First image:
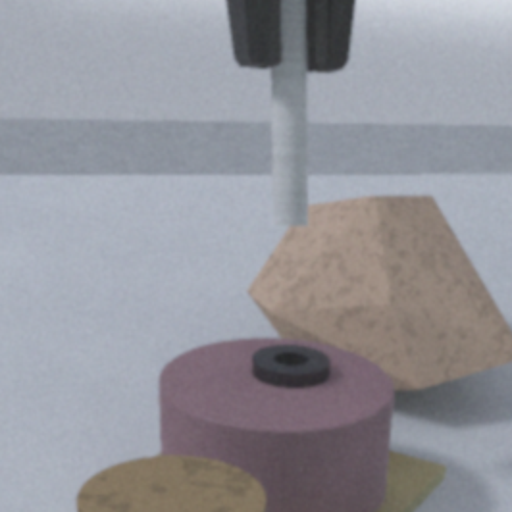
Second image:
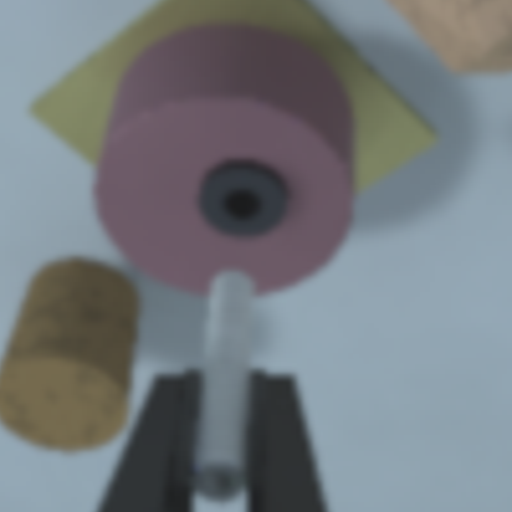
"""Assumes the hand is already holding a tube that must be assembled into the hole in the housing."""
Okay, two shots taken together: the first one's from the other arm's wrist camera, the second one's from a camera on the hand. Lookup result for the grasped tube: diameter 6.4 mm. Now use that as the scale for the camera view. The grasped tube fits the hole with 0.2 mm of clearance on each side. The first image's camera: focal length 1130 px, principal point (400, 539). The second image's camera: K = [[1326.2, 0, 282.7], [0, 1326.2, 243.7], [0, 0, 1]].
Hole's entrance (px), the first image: (291, 358)
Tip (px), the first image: (290, 225)
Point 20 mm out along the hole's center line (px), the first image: (294, 257)
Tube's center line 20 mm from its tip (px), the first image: (289, 110)
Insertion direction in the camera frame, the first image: [-0.08, 0.86, 0.51]
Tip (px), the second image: (232, 289)
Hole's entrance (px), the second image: (242, 204)
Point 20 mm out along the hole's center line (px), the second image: (233, 285)
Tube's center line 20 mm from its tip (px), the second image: (227, 357)
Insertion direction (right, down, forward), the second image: [0.05, -0.66, 0.75]
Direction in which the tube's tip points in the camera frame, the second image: [0.00, -0.44, 0.90]
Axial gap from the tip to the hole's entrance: 25 mm
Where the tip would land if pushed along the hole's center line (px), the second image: (243, 187)
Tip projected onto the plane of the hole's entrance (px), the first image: (286, 351)

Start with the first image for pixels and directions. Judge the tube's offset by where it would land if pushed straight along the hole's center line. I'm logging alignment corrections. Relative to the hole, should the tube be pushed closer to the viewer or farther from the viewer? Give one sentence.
It should be pushed closer to the viewer.

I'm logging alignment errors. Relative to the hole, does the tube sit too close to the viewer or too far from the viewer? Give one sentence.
It sits too far from the viewer.

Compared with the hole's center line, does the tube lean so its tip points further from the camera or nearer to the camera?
Nearer

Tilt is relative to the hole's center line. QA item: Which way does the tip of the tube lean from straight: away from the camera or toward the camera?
The tip leans 15° toward the camera.

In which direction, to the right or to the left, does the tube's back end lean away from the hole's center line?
Left

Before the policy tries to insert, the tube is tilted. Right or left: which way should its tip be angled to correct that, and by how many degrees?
Left, 3 degrees

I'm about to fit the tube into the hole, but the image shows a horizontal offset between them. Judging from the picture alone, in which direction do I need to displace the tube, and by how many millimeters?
Right, 1 mm.

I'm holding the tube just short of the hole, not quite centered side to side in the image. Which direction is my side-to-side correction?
Rightward.

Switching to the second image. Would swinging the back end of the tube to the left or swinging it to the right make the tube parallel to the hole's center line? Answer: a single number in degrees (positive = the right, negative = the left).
-1
